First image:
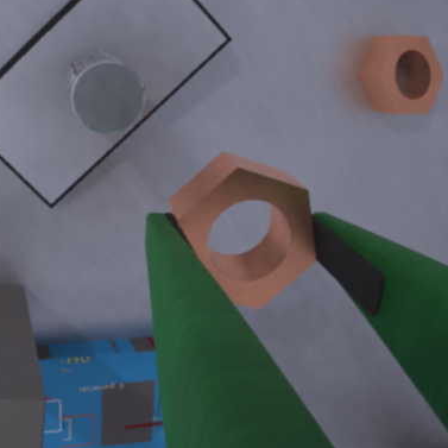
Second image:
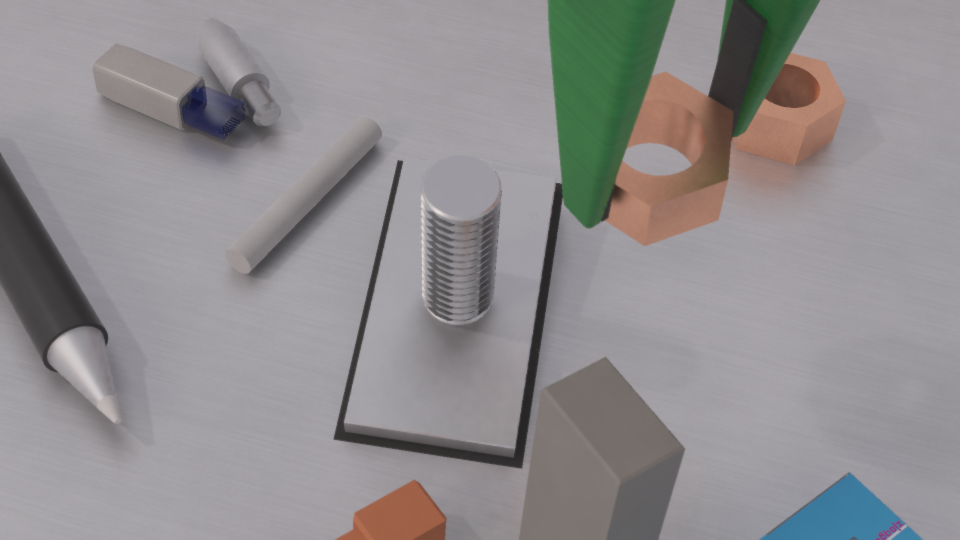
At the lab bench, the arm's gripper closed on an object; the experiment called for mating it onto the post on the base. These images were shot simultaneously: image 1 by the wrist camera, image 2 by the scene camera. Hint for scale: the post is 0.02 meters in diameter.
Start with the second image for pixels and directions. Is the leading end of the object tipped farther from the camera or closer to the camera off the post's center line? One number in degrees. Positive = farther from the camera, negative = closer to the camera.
2.6
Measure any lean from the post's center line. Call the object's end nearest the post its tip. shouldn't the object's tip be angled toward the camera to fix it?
yes
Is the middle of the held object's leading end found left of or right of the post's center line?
right
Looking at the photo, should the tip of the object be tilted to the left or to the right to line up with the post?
To the left.
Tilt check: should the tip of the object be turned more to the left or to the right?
left
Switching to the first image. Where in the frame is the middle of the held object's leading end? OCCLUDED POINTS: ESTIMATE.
(234, 218)
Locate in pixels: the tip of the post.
(108, 97)
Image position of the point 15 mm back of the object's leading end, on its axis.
(247, 238)
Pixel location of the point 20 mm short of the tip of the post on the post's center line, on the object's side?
(116, 109)
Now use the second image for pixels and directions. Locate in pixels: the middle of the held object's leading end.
(652, 179)
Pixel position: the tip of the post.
(461, 185)
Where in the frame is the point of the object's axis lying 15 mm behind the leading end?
(657, 142)
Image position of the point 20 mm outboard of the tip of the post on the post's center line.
(463, 134)
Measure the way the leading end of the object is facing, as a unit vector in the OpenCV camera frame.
[0.02, 0.50, 0.87]
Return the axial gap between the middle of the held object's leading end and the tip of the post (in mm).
9.3 mm
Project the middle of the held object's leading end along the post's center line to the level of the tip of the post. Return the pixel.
(646, 202)
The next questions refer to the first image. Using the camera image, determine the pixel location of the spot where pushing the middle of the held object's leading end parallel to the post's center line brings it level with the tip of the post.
(224, 207)
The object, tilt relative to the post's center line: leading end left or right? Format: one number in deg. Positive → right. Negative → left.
3.8
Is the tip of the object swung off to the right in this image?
Yes.
